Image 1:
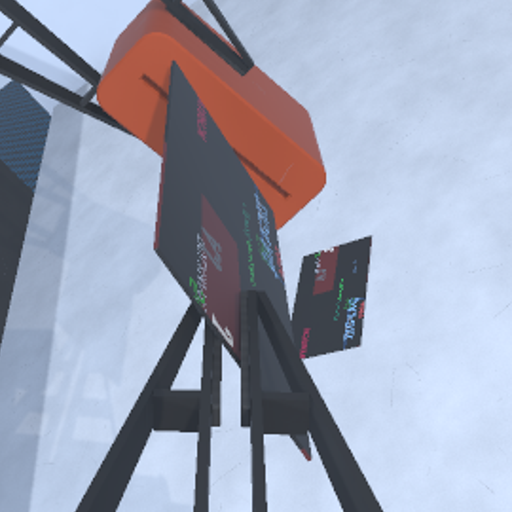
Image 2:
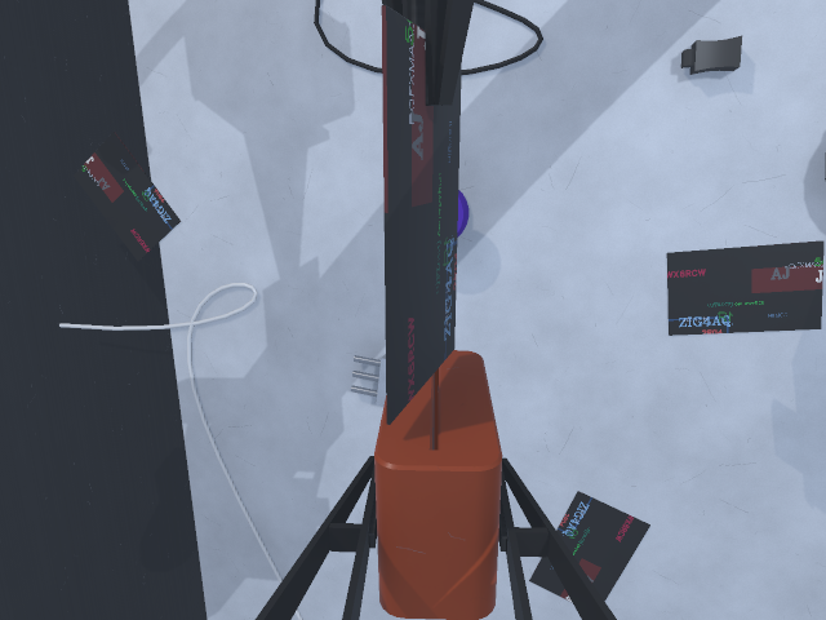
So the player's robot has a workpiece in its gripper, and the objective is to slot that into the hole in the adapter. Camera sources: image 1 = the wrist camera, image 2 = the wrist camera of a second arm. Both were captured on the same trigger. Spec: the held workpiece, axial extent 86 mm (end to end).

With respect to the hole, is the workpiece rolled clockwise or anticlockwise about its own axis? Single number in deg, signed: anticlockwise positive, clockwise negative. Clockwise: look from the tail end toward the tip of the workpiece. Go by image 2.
-17
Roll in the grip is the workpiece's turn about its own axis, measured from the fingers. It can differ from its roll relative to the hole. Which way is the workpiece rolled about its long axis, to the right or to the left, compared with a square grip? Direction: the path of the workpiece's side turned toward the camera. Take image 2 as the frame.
right
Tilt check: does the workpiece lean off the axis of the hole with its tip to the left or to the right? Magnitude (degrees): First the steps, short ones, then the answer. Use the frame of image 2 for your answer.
Tip at (426, 381)
50 mm back along its center line: (428, 194)
If it were straight, that would be at (425, 194)
The difference has a component of 2.2 px to the right
At about 4.06 px/mm, that's 2.2 / 4.06 = 0.5 mm
Its tail end leans asin(0.5 / 50) = 1° that way, so its tip points to the left
=> left, 1 degree
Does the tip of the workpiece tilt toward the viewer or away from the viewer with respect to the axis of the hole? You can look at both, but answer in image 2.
toward
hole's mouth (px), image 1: (216, 139)
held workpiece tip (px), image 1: (224, 139)
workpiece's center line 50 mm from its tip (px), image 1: (230, 243)
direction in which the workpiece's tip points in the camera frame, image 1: [0.01, -0.38, 0.93]
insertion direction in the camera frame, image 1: [0.03, -0.35, 0.94]
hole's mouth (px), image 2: (435, 394)
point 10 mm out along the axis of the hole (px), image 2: (436, 360)
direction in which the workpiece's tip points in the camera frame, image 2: [0.00, 0.96, 0.27]
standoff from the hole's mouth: 3.7 mm
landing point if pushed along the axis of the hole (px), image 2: (426, 393)
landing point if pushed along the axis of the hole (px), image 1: (224, 133)
